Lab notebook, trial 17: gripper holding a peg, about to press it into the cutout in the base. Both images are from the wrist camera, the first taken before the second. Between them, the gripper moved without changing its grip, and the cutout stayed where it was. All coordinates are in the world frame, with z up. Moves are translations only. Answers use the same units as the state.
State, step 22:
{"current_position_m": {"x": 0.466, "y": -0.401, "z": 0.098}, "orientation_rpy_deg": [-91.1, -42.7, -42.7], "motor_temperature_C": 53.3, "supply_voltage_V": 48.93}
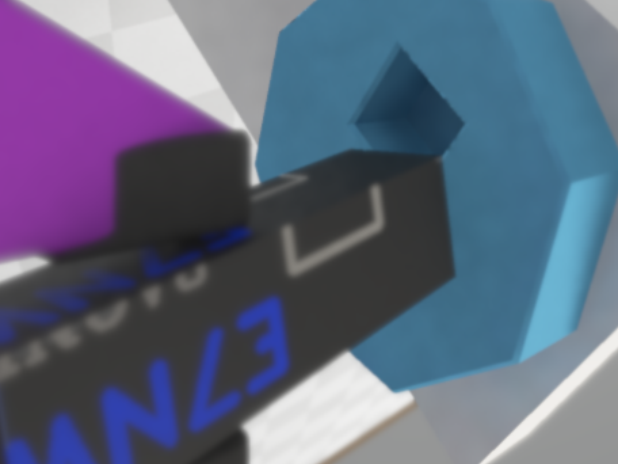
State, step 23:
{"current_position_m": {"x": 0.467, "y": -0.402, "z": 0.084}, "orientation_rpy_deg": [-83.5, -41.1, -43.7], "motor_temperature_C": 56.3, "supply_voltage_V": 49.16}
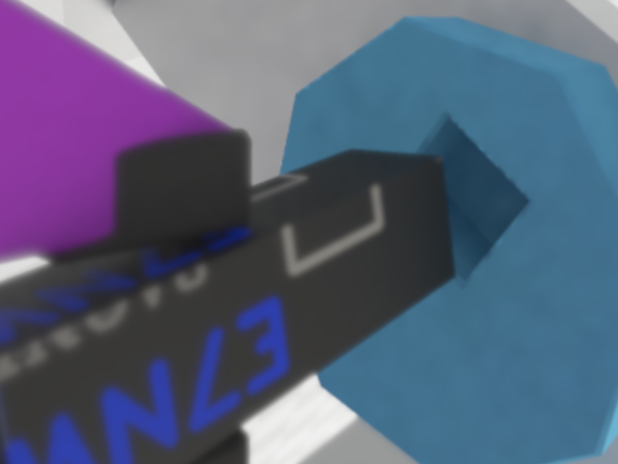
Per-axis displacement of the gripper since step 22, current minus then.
{"x": 0.001, "y": -0.001, "z": -0.014}
